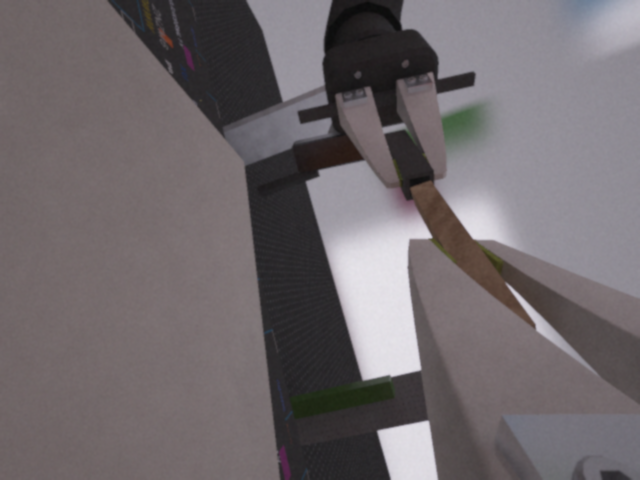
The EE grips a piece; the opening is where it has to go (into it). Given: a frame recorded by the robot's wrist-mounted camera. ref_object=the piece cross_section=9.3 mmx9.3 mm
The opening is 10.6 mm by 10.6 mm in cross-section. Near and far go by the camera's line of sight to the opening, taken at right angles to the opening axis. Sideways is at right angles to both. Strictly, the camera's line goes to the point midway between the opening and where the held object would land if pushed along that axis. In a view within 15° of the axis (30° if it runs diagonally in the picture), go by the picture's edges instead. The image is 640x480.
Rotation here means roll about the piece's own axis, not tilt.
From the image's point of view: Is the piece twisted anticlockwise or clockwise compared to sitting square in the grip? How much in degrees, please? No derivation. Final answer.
23 degrees anticlockwise
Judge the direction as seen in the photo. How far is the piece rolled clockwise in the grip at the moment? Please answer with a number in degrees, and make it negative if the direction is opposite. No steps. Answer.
-23
